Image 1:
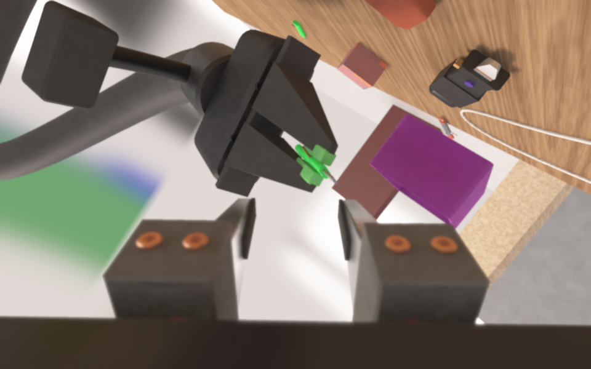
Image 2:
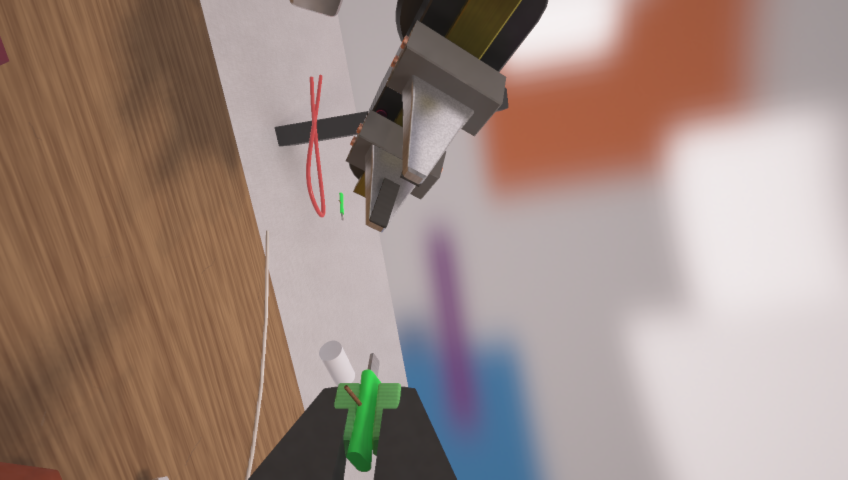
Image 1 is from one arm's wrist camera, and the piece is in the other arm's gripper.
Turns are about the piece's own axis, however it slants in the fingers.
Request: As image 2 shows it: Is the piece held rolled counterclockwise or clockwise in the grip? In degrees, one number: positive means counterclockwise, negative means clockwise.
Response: 26
